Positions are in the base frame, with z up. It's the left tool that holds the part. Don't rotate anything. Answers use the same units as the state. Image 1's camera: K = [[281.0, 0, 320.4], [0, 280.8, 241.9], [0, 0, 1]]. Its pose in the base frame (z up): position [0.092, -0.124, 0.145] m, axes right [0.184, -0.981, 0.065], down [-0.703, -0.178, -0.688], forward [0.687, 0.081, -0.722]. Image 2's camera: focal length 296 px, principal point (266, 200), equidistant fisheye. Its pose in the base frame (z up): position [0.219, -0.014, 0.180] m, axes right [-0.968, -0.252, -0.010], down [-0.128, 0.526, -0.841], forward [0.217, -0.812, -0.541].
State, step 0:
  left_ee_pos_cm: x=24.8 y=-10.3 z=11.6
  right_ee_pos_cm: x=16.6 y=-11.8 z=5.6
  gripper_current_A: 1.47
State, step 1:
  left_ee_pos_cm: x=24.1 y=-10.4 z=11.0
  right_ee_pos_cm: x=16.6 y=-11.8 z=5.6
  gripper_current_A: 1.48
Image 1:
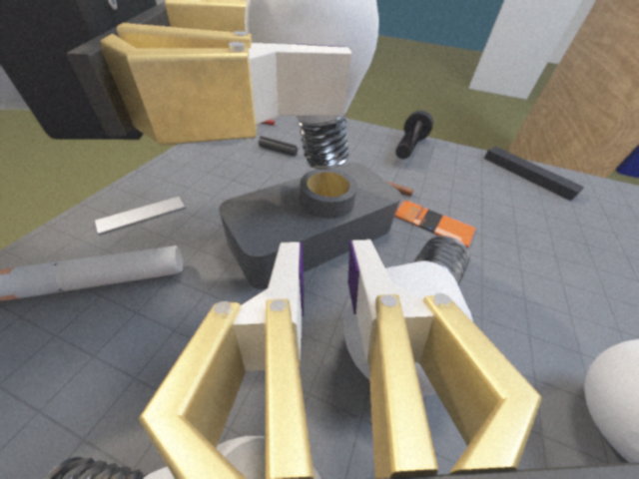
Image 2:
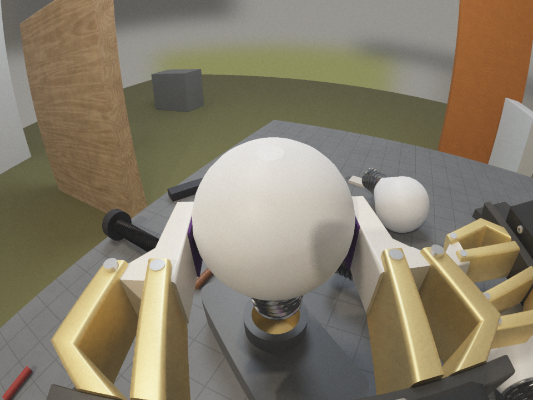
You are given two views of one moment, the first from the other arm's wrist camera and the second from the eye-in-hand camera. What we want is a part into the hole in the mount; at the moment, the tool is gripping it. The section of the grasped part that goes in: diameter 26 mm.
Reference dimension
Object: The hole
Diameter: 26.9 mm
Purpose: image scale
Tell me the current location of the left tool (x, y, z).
x=24.1 y=-10.4 z=11.0

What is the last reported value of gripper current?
1.48 A

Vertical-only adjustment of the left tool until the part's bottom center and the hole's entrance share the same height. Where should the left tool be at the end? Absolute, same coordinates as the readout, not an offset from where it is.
x=24.1 y=-10.4 z=9.2

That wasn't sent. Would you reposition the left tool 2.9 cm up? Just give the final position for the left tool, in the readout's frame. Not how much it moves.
x=24.1 y=-10.4 z=13.9
